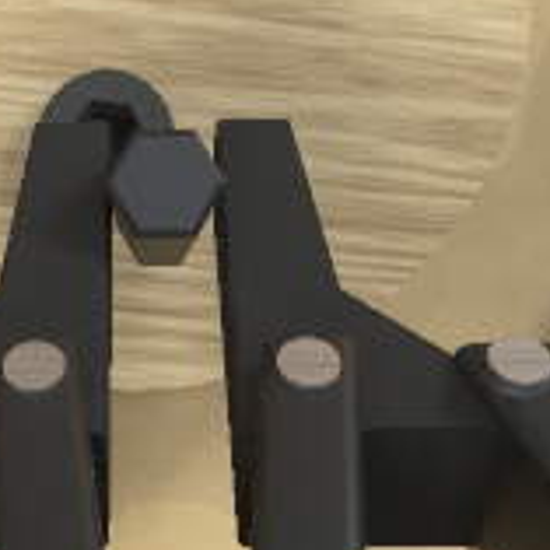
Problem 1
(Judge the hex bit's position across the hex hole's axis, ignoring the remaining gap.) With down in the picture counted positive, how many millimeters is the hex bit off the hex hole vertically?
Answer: 12 mm
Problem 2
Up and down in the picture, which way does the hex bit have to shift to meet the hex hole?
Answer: Up
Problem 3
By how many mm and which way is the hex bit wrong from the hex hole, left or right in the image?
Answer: 7 mm right
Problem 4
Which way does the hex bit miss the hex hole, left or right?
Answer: right
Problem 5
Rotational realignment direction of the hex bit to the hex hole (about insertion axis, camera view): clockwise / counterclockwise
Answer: clockwise
